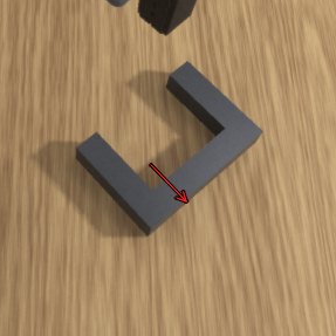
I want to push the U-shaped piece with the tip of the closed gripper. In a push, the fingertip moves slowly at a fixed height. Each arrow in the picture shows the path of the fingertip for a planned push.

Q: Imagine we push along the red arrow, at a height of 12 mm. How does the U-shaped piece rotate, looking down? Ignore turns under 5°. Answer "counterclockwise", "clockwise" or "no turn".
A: counterclockwise
